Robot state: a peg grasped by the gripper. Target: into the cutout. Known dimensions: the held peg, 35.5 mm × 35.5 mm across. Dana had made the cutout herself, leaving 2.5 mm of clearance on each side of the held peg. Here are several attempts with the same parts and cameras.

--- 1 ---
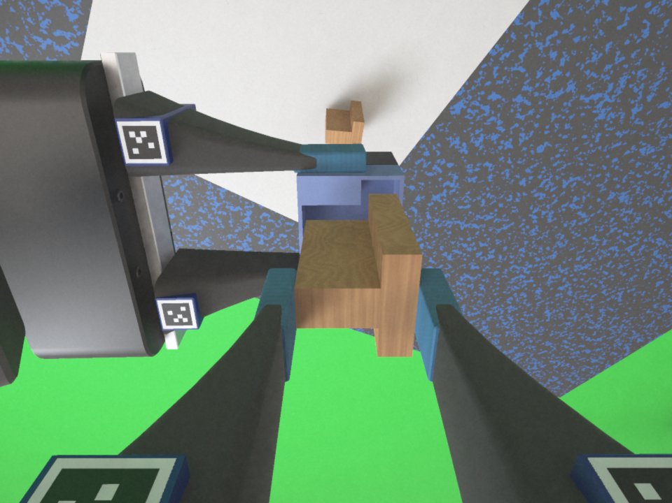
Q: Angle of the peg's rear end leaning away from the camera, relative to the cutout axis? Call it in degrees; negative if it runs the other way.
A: 0.0

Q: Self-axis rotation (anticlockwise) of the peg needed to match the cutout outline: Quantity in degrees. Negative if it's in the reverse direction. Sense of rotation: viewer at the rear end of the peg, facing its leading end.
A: 0.0
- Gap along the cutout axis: 10.6 mm

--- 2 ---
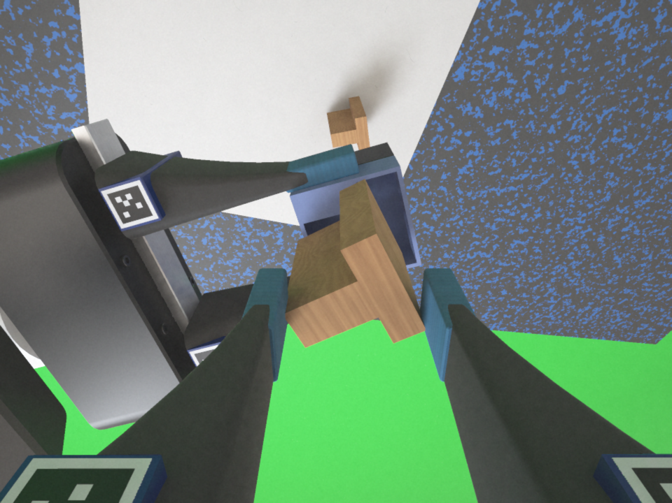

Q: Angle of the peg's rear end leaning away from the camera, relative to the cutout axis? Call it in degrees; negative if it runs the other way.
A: -0.2

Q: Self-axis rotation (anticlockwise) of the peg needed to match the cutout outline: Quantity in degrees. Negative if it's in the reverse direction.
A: -11.7
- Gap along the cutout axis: 0.2 mm

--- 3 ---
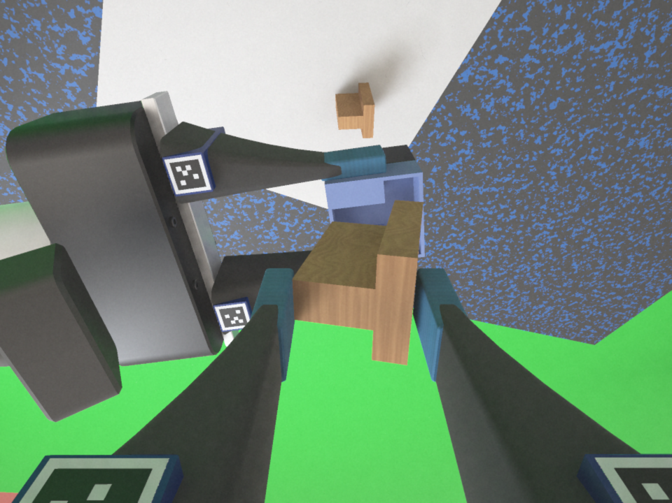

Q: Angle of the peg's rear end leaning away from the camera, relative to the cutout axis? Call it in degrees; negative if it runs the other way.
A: -9.1

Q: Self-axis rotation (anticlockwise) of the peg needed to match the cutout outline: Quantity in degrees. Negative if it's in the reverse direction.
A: +7.2
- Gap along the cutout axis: 28.6 mm

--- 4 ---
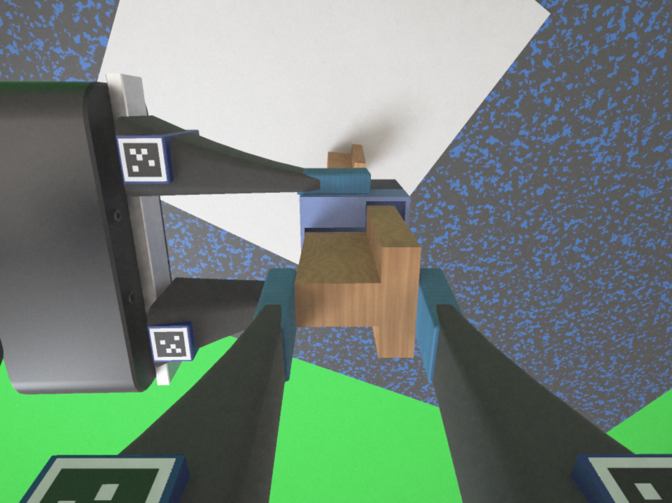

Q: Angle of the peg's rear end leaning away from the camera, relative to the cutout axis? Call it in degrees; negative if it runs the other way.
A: 0.0

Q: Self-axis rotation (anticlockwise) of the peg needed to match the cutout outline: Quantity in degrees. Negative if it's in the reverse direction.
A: 0.0
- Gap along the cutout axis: 0.3 mm
